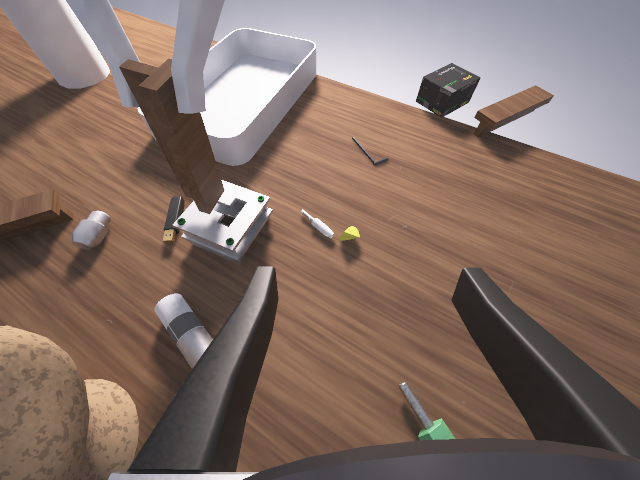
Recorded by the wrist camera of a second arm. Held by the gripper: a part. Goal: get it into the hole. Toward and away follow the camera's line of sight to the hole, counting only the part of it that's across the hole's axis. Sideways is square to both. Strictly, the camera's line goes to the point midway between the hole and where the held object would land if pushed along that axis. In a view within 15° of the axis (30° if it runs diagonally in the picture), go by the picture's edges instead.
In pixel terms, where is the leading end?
(202, 197)
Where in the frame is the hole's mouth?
(223, 208)
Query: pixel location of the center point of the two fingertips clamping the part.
(164, 108)
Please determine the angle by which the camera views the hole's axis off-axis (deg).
42°
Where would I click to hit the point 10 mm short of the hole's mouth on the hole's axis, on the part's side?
(220, 201)
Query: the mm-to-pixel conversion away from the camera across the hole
0.9
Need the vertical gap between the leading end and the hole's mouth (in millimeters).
13 mm
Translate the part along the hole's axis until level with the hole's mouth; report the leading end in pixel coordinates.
(207, 207)
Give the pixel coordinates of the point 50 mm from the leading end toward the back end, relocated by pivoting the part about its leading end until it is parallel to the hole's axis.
(176, 148)
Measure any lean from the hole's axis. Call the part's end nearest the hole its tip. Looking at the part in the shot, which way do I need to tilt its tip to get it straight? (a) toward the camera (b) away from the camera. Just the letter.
a
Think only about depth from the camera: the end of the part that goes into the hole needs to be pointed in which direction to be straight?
Toward the camera
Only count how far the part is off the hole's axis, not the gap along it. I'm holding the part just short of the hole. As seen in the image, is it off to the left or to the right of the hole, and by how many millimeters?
To the left, 11 mm
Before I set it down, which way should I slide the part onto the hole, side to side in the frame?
Right
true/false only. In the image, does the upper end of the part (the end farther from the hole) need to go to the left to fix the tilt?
true
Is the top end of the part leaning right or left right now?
Right
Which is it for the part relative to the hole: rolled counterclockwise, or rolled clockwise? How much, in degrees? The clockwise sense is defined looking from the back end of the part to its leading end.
Counterclockwise, 8°
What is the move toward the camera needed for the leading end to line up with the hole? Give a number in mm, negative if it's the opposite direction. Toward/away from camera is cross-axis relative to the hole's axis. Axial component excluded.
+9
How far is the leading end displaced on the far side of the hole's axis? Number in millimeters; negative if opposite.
+9
